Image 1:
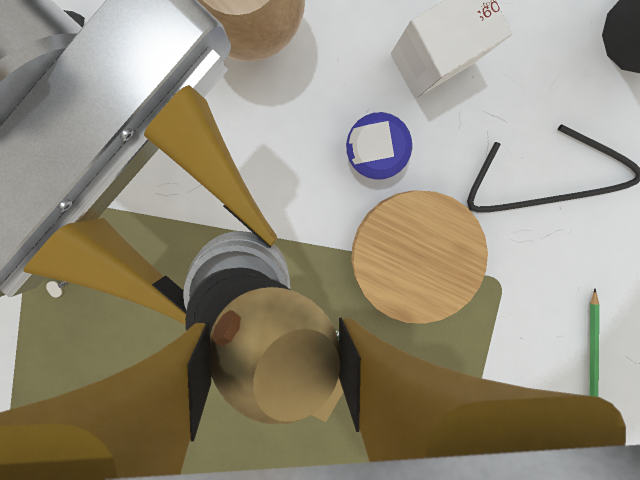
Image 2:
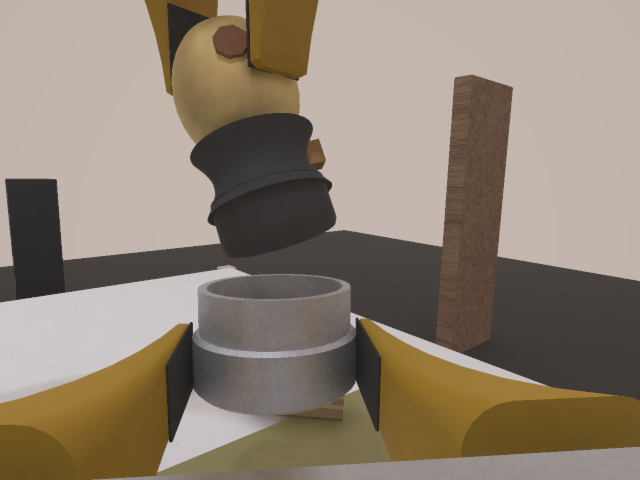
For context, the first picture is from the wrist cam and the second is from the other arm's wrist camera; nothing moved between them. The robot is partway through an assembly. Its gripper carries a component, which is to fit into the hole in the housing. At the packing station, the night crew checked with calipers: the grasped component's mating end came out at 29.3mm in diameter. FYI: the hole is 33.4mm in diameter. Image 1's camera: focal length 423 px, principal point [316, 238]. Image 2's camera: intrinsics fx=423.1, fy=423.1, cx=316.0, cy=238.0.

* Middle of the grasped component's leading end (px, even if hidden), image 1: [229, 309]
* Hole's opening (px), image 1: [236, 295]
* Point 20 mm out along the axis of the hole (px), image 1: [230, 315]
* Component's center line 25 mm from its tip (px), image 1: [253, 332]
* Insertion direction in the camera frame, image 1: [-0.10, -0.18, 0.98]
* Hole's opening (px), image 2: [275, 285]
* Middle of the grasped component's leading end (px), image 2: [282, 240]
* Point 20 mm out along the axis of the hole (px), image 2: [274, 204]
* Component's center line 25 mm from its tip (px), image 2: [253, 148]
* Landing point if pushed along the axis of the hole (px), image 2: [282, 285]
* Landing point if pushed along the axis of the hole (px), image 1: [232, 299]

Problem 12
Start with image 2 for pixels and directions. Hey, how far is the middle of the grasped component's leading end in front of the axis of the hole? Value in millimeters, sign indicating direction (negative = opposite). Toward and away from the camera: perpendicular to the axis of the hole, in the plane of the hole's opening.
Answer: 0

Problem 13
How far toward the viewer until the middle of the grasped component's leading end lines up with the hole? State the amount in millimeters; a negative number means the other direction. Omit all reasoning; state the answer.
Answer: 0

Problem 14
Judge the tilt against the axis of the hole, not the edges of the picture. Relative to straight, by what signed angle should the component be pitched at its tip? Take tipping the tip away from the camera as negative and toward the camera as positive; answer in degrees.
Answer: -14°

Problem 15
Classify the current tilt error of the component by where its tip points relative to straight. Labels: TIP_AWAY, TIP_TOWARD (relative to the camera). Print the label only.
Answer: TIP_TOWARD

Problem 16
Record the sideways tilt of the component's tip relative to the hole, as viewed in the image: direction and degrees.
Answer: Right, 16°

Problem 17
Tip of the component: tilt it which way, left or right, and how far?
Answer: 16° to the left

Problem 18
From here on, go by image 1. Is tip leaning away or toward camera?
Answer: away

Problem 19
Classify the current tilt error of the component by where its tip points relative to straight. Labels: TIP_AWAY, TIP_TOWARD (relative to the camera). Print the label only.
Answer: TIP_AWAY
